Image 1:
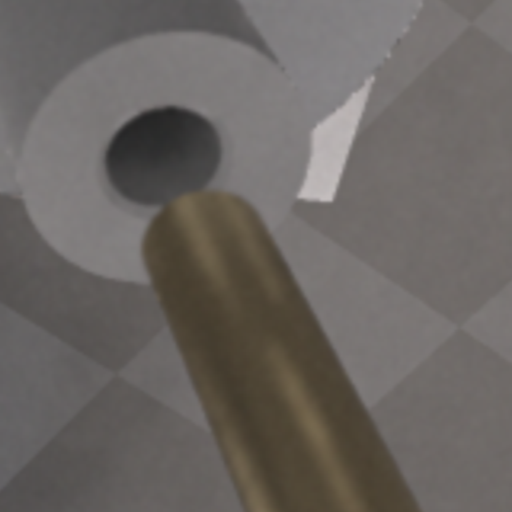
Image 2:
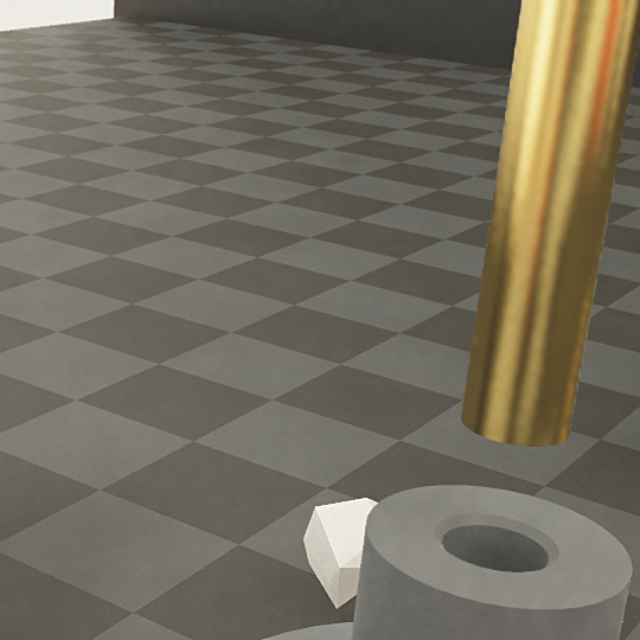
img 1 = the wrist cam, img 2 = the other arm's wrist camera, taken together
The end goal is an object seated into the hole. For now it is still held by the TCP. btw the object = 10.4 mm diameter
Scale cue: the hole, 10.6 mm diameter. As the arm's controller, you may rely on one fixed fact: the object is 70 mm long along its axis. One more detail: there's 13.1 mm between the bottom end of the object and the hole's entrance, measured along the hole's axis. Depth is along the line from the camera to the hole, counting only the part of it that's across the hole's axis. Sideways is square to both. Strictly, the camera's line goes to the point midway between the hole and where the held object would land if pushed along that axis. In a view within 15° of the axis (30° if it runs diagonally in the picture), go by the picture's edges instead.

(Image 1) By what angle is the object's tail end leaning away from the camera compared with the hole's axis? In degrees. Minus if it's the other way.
0
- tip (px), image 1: (203, 243)
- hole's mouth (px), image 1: (165, 162)
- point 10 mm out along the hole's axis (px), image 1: (194, 223)
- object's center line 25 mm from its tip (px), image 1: (298, 444)
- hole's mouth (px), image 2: (495, 541)
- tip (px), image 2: (514, 425)
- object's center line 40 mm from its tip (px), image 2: (580, 16)
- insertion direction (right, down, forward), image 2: [-0.04, 0.94, 0.33]
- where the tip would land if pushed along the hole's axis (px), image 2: (496, 542)
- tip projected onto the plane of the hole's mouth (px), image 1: (165, 162)
